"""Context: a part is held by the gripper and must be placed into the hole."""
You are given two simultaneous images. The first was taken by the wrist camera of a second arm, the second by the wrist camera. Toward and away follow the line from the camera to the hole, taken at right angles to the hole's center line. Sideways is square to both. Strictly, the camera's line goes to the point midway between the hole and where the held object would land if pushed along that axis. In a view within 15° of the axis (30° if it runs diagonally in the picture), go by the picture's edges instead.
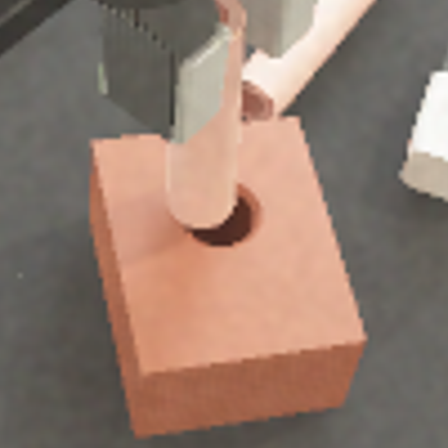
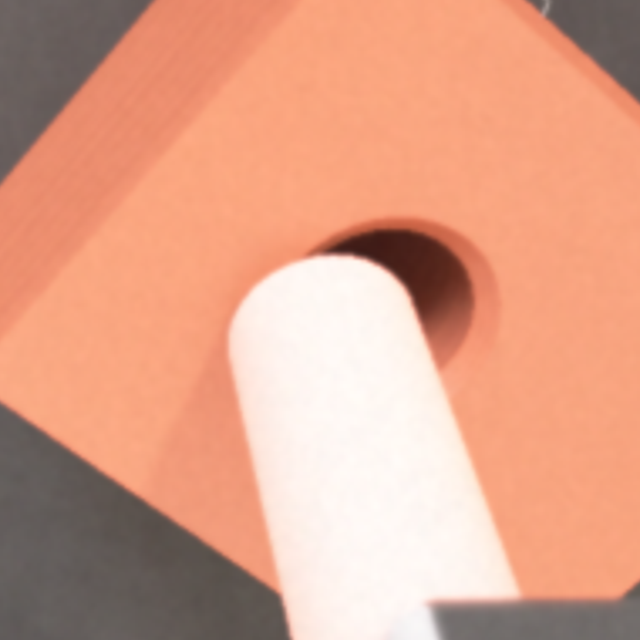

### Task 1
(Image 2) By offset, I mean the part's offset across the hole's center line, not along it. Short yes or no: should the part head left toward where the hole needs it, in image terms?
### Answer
No
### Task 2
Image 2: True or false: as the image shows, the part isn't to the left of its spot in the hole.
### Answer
False
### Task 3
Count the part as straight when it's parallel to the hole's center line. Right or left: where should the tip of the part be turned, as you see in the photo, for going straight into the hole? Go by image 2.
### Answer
left
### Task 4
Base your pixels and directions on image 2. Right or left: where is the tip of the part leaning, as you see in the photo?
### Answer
right
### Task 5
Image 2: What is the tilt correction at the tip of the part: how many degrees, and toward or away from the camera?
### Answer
6° away from the camera
